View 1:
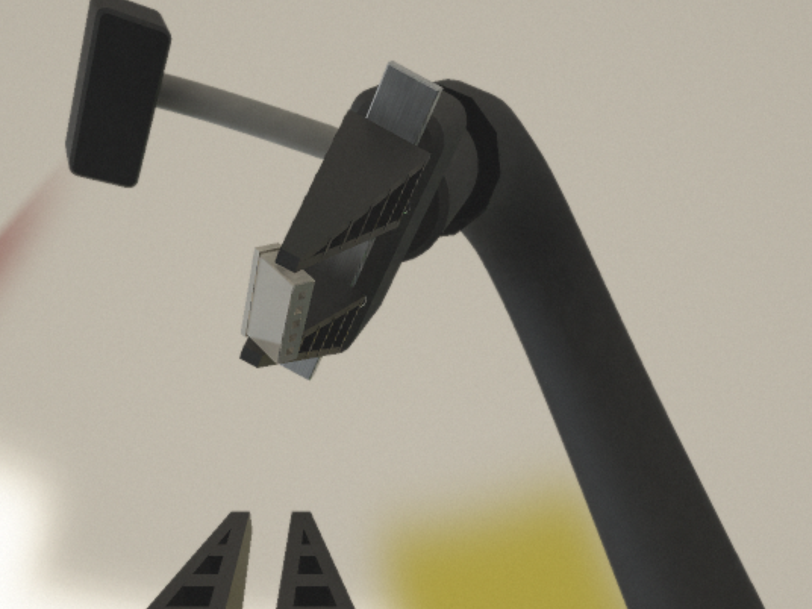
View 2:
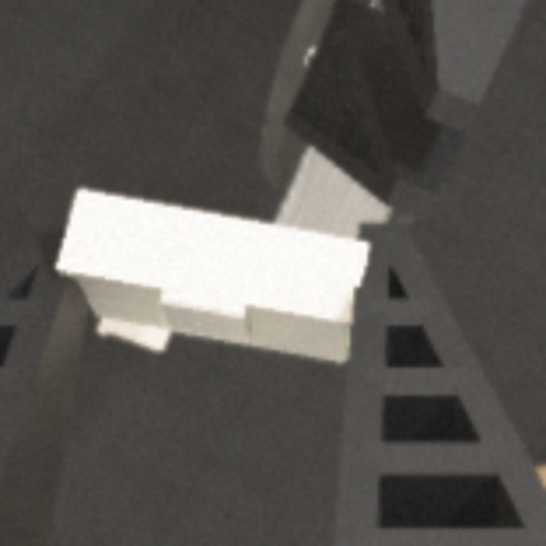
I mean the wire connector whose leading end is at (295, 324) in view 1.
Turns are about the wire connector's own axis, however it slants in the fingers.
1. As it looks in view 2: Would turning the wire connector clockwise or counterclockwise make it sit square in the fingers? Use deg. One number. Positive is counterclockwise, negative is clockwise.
10

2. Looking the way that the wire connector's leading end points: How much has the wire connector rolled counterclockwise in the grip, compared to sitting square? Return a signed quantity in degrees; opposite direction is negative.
-10

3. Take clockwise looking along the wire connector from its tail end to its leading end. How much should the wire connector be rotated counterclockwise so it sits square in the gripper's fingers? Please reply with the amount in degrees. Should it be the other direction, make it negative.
10

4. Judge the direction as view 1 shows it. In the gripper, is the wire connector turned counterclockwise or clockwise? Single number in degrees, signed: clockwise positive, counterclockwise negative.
-10
